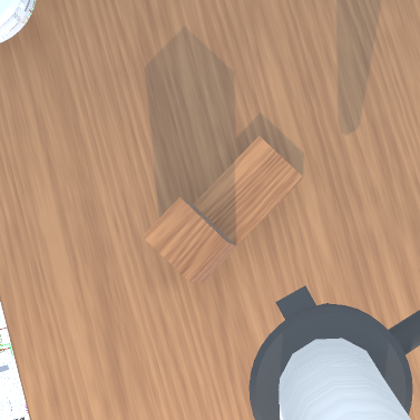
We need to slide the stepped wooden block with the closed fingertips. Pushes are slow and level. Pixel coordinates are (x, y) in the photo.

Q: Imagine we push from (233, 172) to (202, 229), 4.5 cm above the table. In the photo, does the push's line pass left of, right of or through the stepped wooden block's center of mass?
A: Through it

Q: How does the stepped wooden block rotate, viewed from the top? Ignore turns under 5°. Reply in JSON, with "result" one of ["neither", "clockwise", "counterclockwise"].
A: {"result": "neither"}
